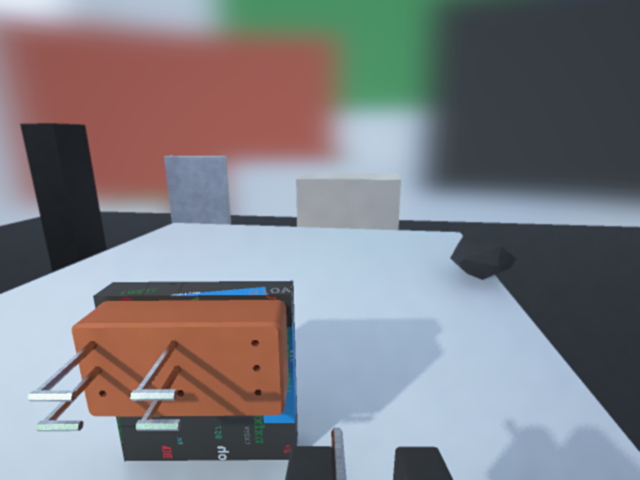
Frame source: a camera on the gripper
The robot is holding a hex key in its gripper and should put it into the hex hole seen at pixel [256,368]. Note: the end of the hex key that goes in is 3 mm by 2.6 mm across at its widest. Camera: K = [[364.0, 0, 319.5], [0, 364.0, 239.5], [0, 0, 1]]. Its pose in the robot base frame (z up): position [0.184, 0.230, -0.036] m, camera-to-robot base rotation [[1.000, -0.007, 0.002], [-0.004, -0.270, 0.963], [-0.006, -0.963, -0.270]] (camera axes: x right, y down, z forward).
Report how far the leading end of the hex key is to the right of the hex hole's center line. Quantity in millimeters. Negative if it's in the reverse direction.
26

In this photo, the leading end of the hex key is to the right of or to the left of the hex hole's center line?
right

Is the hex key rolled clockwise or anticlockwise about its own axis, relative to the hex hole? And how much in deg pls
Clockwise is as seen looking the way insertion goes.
Can't tell exactly from this view: probably between 17.0° clockwise and 18.0° anticlockwise. A closer look or another angle would help.

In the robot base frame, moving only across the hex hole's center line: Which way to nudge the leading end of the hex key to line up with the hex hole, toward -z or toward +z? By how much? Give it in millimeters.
-z, 10 mm

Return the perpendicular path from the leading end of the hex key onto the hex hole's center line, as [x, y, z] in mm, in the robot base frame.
[-28.0, 0.0, -10.3]

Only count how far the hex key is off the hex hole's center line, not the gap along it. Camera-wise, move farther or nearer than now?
Farther

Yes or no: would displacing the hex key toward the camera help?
No

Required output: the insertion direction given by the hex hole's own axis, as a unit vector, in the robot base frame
[0.00, 1.00, 0.00]

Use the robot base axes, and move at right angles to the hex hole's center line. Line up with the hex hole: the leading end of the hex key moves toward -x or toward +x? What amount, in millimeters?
-x, 28 mm

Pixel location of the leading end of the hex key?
(336, 431)

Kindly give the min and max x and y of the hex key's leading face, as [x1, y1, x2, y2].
[331, 426, 342, 435]

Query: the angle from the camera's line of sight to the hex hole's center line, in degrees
36.1°

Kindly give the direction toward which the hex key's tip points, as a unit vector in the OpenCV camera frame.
[0.00, -0.27, 0.96]

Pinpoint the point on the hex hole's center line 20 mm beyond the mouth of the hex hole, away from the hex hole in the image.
(246, 406)

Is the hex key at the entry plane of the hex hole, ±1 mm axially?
no

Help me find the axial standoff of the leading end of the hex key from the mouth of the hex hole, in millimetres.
42 mm

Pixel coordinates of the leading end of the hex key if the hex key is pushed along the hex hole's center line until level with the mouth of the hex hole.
(331, 343)
